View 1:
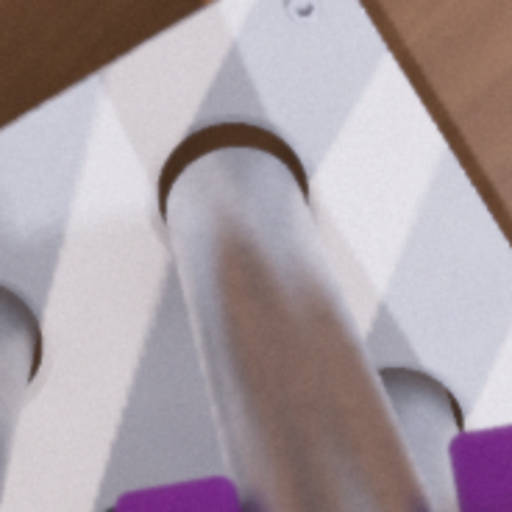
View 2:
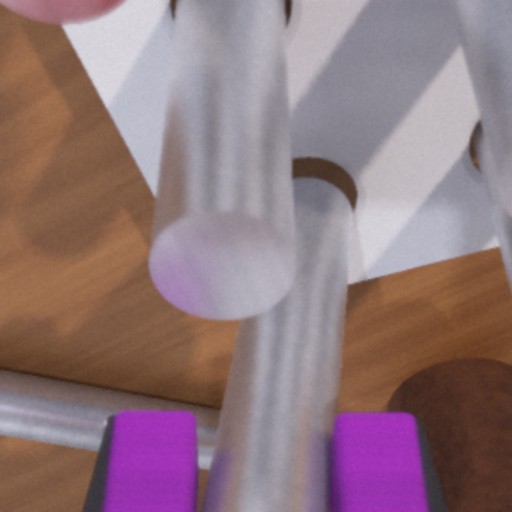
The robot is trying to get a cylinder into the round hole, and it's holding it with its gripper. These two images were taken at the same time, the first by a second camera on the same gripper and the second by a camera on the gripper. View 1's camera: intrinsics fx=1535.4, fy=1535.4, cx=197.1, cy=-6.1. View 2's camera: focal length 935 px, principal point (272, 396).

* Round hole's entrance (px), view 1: (232, 196)
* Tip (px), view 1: (234, 209)
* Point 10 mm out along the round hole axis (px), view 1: (234, 232)
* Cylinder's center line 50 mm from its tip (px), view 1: (322, 478)
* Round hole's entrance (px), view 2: (306, 203)
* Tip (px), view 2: (307, 217)
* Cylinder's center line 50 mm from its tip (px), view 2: (278, 422)
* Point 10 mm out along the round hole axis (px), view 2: (308, 240)
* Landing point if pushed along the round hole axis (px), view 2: (306, 203)
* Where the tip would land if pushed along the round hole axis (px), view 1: (233, 196)

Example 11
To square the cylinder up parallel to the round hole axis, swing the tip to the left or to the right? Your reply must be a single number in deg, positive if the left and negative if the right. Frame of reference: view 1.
-8

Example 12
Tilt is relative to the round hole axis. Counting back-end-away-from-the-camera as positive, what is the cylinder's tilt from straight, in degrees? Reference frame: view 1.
4 degrees

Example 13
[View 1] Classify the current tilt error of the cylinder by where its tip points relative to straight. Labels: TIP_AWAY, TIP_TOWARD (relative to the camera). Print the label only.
TIP_TOWARD

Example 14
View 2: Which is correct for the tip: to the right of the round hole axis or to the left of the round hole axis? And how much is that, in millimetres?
Left, 0.1 mm
